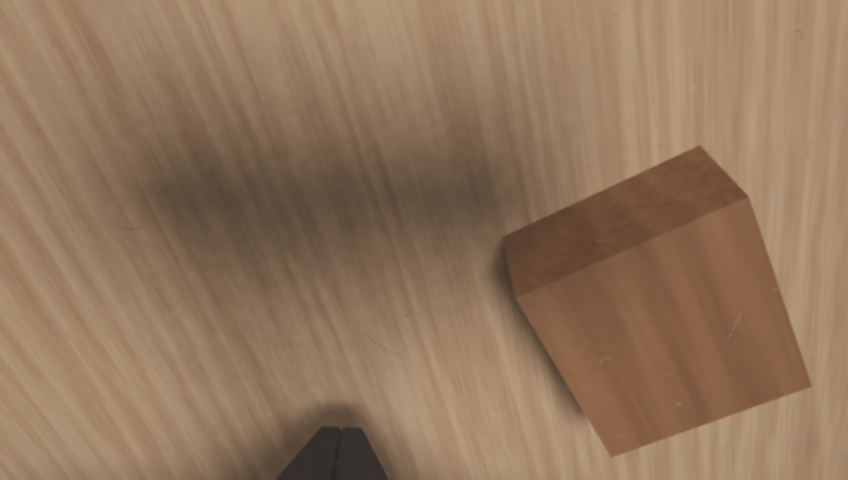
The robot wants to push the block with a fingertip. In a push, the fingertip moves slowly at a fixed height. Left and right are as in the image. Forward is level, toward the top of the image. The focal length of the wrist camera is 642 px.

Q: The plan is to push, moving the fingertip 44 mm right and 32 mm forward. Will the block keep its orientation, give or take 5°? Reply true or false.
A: false
